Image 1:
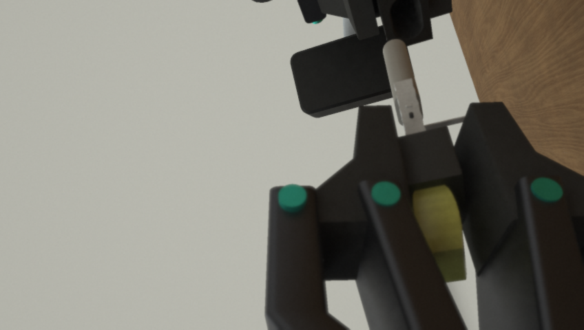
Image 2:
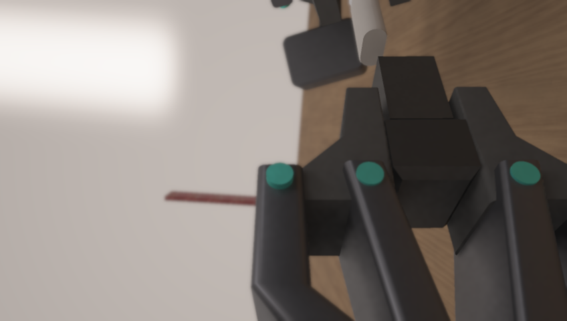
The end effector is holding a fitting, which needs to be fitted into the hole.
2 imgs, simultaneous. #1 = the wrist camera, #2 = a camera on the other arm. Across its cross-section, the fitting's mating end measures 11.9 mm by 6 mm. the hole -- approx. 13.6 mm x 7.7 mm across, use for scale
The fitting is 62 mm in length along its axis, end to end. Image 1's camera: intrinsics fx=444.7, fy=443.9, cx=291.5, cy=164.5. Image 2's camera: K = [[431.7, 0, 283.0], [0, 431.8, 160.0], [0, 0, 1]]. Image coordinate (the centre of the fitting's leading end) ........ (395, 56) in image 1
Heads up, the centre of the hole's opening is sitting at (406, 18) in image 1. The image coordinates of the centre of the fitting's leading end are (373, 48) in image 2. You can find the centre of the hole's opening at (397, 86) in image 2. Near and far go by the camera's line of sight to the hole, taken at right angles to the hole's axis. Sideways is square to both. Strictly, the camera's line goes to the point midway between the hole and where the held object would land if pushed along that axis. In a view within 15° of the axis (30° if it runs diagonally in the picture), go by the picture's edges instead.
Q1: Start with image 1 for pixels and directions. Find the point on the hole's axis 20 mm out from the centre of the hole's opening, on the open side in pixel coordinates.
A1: (421, 64)

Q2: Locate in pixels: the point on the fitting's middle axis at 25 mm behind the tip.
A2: (412, 122)

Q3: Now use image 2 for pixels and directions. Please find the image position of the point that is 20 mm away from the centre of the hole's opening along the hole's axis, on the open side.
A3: (386, 34)

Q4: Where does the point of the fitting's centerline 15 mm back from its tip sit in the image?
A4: (365, 12)

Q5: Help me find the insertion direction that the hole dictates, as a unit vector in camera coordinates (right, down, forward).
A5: [-0.01, 0.80, -0.60]

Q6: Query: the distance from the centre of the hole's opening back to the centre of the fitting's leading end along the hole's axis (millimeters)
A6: 10.0

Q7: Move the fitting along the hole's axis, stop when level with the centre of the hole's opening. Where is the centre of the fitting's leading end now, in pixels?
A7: (378, 75)

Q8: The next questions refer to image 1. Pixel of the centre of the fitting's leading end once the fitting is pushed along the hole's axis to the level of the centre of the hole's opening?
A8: (389, 34)

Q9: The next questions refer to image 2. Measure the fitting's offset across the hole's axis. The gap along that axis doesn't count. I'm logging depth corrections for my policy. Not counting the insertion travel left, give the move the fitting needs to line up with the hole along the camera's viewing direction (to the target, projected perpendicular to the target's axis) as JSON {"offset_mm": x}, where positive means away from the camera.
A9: {"offset_mm": 5.0}

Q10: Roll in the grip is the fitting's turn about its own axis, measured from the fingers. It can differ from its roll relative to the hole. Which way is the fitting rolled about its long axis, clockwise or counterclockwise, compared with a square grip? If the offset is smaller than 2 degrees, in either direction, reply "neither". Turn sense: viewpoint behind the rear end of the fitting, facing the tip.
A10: Counterclockwise

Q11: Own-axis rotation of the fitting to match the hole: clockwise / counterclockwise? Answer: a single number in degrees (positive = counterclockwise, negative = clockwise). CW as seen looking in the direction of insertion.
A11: 0

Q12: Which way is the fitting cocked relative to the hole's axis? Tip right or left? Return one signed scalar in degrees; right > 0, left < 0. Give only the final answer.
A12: 1
